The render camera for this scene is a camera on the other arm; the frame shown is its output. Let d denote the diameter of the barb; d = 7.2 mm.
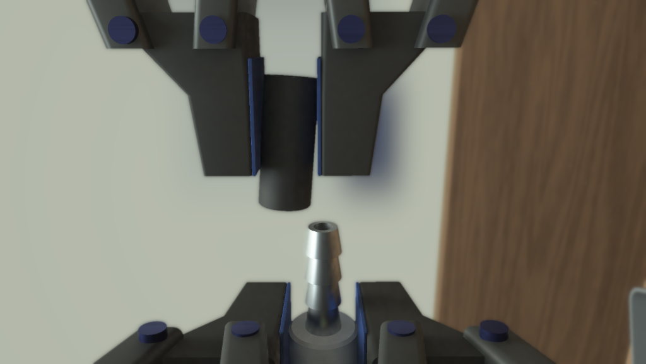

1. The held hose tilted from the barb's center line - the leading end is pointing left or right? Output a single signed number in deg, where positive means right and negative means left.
-4
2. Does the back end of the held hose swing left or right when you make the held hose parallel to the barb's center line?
Left
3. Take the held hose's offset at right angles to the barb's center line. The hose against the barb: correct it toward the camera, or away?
toward the camera
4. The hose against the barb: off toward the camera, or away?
away
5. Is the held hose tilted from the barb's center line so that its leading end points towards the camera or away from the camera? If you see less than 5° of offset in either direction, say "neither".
neither
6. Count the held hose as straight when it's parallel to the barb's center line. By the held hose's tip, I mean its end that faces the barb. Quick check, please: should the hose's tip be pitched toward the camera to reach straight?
No
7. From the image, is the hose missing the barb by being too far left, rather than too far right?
Yes
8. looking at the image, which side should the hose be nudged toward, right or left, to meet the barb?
right
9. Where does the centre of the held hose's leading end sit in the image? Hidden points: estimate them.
(284, 204)
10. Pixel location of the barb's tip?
(323, 226)
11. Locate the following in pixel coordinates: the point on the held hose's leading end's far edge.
(285, 197)
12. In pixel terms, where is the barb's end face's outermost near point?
(323, 232)
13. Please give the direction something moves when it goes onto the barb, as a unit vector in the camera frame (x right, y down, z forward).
[0.00, 0.95, 0.30]
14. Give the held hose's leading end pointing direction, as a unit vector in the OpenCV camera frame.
[-0.07, 0.97, 0.23]
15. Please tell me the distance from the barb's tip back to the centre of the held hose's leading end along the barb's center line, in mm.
0.7
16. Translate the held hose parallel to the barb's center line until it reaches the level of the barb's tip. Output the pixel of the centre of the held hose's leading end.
(284, 207)
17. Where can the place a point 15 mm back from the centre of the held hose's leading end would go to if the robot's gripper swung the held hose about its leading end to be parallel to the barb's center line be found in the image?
(282, 131)
